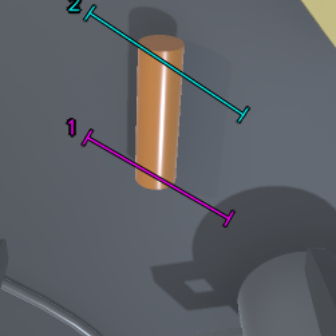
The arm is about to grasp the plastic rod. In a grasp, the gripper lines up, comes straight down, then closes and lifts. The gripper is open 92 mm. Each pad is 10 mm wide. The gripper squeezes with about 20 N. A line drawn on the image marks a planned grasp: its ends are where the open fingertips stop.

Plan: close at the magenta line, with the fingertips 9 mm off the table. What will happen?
It slips out as the fingers close.
